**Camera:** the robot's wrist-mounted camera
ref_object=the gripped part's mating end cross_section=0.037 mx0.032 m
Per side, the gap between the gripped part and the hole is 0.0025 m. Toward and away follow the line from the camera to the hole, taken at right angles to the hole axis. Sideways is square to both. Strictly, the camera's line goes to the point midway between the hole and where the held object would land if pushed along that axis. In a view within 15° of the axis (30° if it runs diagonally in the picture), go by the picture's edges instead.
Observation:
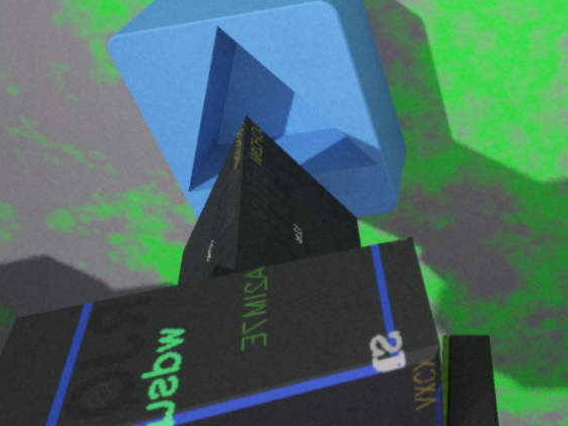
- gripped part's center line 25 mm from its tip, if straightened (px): [222, 287]
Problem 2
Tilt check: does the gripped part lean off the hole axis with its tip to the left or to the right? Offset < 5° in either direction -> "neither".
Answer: left
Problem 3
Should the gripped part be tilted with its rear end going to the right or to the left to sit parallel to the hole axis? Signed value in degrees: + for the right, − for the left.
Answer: -14.3
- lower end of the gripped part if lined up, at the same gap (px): [250, 156]
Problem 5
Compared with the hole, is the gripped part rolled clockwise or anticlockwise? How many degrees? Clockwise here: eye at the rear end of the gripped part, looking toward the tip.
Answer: 10.2° clockwise
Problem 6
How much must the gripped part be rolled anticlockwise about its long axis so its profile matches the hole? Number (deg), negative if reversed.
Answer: 10.2
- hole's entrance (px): [262, 132]
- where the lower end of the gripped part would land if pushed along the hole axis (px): [275, 168]
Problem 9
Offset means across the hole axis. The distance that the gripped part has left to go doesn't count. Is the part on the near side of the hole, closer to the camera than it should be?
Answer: No
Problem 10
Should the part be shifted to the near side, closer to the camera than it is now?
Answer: Yes
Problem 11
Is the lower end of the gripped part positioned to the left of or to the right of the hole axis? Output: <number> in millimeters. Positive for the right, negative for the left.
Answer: 6
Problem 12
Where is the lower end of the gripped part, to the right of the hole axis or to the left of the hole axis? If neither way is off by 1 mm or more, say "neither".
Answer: right
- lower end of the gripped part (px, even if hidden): [264, 193]
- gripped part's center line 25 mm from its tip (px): [262, 284]
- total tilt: 15.9°
